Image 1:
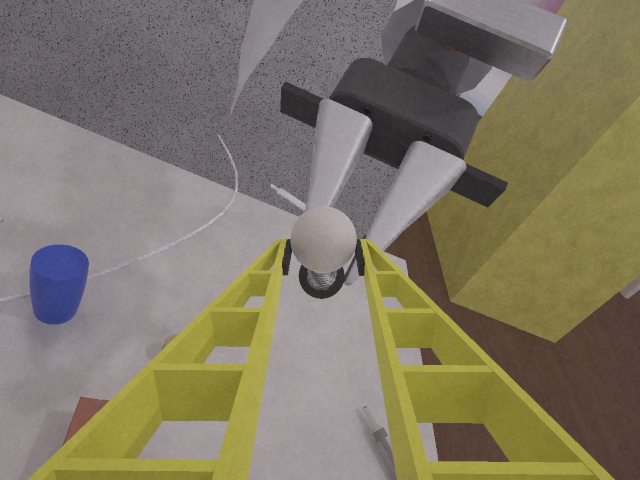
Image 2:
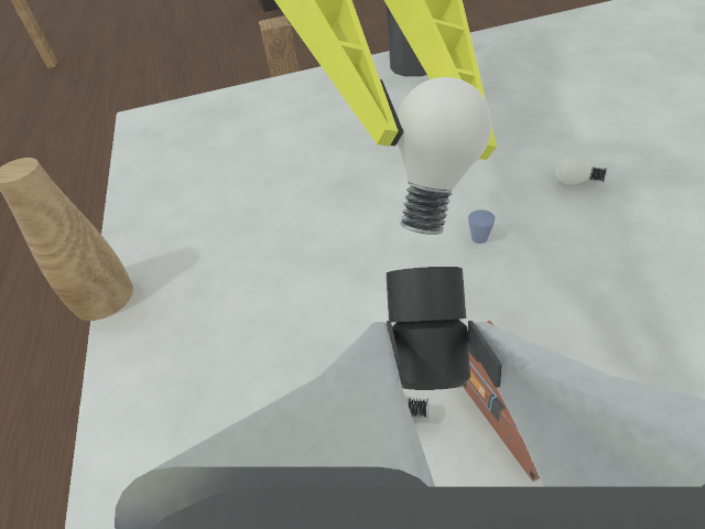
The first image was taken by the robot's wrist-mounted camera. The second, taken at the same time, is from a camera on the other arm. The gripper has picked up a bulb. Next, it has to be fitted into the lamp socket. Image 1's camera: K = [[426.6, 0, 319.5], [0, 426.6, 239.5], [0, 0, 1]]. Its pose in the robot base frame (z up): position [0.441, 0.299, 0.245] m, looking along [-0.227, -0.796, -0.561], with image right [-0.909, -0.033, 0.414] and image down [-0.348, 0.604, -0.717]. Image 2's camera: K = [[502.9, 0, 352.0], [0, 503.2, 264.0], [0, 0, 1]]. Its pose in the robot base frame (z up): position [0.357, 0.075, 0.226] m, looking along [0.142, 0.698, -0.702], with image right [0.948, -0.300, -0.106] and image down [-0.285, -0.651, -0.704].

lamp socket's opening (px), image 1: (321, 275)
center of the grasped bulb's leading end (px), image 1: (321, 275)
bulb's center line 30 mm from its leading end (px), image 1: (323, 233)
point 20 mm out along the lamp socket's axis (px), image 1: (322, 275)
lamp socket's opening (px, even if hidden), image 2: (423, 271)
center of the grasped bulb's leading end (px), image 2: (421, 228)
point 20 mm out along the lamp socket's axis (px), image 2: (418, 197)
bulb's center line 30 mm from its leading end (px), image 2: (445, 112)
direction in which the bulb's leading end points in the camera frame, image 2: [-0.15, 0.93, 0.33]
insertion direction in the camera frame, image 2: [0.05, 0.99, -0.12]
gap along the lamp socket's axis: 11.4 mm
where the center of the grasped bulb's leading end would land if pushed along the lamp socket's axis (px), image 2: (424, 271)
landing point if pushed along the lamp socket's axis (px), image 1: (321, 275)
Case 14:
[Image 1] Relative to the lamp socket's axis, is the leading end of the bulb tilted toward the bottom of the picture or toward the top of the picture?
down
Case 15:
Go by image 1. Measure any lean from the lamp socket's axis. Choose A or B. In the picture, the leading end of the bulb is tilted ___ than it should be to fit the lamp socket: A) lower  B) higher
A
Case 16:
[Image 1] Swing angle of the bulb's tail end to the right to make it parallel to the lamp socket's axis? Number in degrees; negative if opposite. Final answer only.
-1
